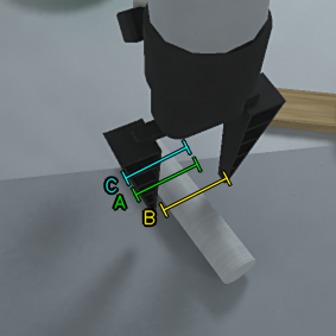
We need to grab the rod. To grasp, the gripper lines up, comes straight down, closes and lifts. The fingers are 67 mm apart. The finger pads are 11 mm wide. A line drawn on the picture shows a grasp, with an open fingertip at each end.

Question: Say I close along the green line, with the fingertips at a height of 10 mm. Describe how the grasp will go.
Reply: It's held firmly, and lifts cleanly.
